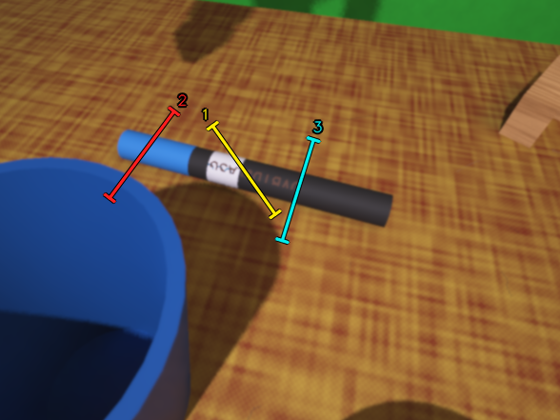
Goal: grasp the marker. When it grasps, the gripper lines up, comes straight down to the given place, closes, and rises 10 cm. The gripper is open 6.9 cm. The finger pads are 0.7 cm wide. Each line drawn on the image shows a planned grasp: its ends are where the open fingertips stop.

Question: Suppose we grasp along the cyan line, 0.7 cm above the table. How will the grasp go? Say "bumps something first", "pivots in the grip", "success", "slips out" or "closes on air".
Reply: success
